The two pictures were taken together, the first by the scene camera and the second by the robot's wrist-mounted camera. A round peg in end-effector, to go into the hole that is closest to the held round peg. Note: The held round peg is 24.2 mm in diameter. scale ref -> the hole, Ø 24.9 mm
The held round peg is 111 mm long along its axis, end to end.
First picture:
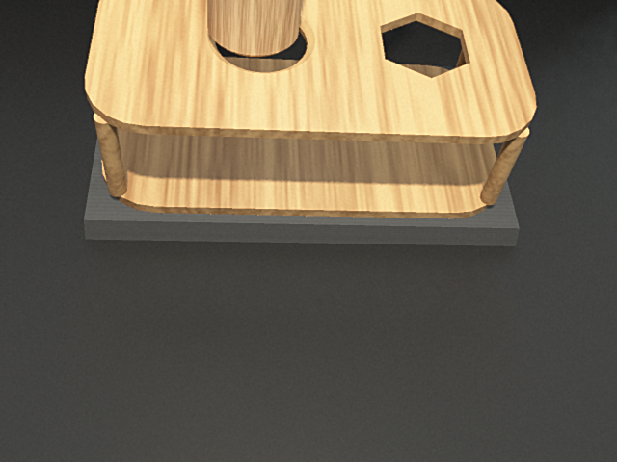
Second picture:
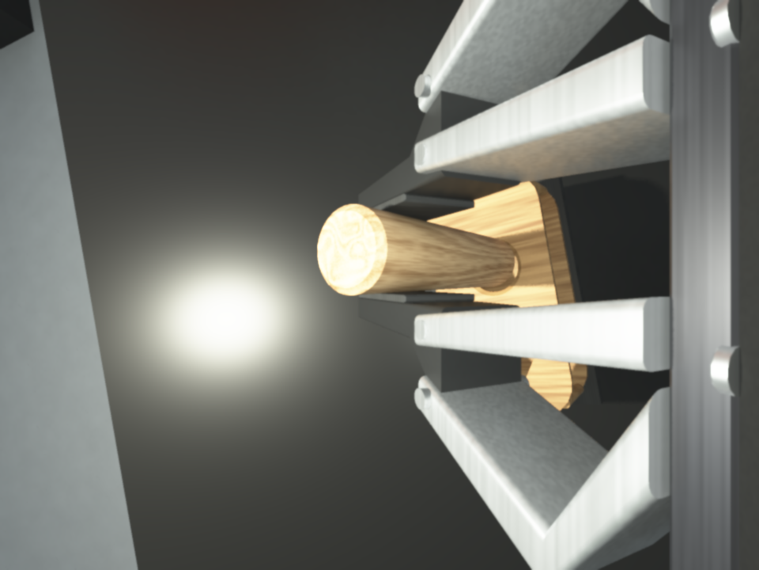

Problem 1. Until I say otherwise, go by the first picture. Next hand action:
Tilt the round peg's back end 3 deg nearer to the camera, pivoting on its tip. Move the round peg 2.4 mm to the right. Then push it straight in.
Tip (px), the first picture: (252, 33)
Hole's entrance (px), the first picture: (261, 36)
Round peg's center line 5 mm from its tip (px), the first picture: (253, 17)
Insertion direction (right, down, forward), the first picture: [-0.10, 0.58, 0.81]
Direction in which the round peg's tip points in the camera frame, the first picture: [-0.11, 0.63, 0.77]
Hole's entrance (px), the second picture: (491, 267)
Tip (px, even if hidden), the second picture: (491, 262)
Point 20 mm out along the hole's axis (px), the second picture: (474, 266)
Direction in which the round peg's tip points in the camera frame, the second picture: [0.60, -0.01, 0.80]
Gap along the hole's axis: 0.8 mm
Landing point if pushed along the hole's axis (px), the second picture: (491, 262)
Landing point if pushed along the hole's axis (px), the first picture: (252, 35)
